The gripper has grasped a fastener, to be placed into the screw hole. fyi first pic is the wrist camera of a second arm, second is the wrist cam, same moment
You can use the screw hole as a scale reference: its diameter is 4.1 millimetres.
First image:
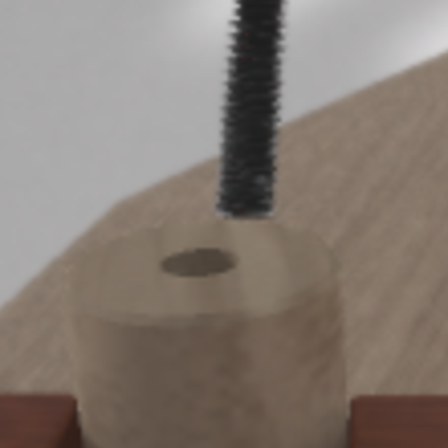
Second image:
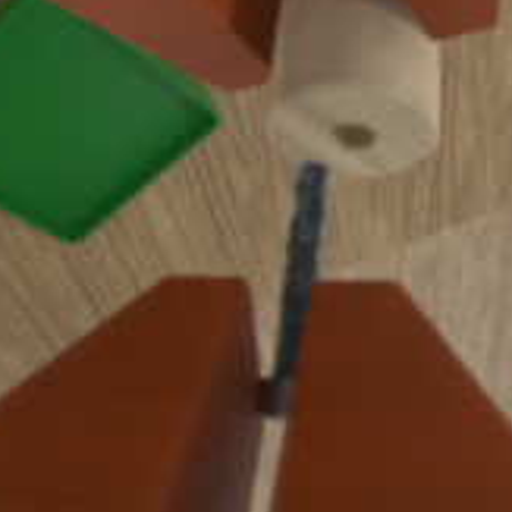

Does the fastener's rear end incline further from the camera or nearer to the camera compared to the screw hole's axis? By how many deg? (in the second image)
further, 7.8°
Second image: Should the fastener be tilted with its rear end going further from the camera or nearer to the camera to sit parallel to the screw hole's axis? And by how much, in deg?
nearer, 7.8°
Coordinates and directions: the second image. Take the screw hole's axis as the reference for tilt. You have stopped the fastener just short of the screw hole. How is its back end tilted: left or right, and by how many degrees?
Left, 3.2°
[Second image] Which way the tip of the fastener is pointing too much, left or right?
It points too much to the right.
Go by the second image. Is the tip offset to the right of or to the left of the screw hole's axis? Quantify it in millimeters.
left, 3 mm
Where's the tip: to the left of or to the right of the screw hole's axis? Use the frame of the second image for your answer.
left
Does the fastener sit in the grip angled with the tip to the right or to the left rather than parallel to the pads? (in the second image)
right
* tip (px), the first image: (244, 213)
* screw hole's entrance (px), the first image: (199, 262)
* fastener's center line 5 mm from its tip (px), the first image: (251, 110)
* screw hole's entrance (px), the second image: (352, 136)
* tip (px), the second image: (314, 167)
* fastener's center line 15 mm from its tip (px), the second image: (292, 354)
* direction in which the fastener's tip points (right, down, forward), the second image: [0.08, -0.92, 0.38]
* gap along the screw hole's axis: 3 mm
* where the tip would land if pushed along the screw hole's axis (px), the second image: (317, 136)
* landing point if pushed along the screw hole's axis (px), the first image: (247, 270)
